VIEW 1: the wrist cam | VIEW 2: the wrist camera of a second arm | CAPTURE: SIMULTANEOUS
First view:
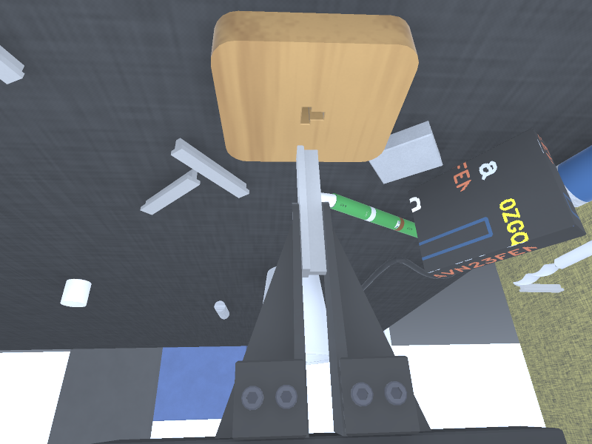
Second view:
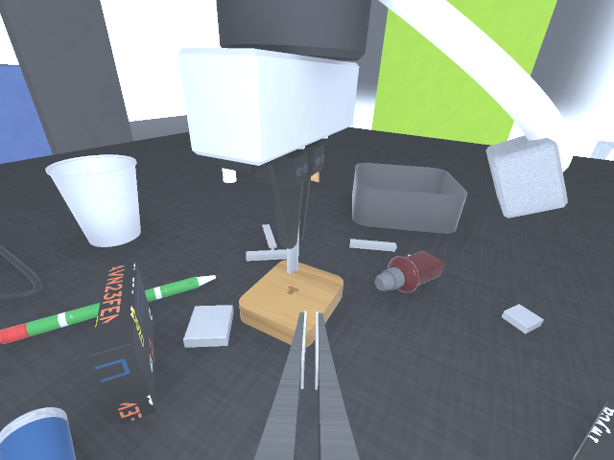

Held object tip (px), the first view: (306, 152)
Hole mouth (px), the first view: (312, 116)
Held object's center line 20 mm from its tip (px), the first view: (309, 197)
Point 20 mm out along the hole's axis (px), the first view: (315, 157)
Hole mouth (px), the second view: (291, 290)
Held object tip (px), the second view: (291, 270)
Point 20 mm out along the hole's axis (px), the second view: (292, 269)
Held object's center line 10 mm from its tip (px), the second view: (291, 259)
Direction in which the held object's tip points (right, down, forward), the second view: [-0.04, 0.88, 0.48]
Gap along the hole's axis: 16 mm
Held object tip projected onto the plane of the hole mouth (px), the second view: (290, 287)
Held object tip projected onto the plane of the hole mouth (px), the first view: (305, 120)
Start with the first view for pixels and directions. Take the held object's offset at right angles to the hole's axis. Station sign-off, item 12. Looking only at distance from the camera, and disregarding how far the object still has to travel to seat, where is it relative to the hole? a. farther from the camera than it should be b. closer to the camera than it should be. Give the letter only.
a
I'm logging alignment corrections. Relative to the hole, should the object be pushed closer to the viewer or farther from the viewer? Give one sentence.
It should be pushed closer to the viewer.
